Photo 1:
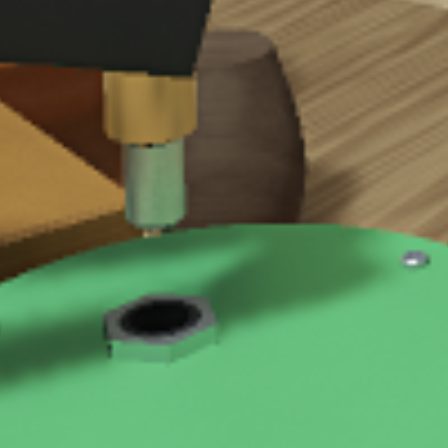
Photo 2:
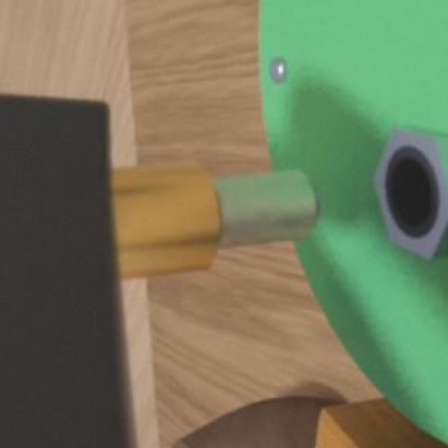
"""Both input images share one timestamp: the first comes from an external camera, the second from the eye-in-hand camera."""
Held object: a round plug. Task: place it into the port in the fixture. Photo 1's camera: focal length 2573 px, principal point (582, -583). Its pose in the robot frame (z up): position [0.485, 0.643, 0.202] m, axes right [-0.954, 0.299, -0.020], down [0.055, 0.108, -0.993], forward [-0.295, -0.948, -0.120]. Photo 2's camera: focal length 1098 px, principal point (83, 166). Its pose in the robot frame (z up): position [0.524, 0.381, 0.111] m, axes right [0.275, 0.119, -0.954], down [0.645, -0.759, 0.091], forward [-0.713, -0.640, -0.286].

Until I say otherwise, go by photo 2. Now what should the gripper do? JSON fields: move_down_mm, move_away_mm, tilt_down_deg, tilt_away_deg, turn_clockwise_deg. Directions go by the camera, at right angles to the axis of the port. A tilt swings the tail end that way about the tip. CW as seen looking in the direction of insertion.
{"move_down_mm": 0.1, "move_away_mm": 0.1, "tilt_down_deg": 0, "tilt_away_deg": 0, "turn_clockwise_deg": 0}
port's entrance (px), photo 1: (160, 318)
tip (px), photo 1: (156, 222)
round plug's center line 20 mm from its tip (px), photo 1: (150, 84)
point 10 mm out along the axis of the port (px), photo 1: (157, 250)
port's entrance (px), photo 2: (411, 192)
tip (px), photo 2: (307, 203)
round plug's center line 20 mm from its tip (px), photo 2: (147, 220)
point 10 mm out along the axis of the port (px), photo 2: (337, 200)
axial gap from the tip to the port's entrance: 14 mm
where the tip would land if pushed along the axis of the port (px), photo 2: (411, 191)
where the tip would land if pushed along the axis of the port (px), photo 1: (160, 318)
